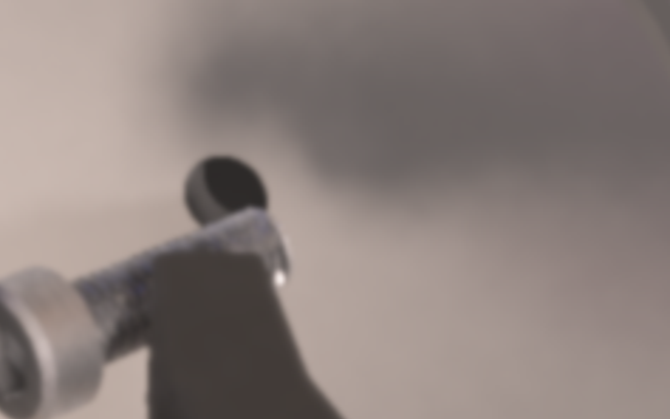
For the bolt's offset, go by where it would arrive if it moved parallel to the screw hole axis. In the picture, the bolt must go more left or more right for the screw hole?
More left
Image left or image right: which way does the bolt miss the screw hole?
Image right
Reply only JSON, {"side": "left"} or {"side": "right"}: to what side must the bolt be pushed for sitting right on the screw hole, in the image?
{"side": "left"}
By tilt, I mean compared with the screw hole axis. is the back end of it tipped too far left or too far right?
left
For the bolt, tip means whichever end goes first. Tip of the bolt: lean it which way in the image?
Left
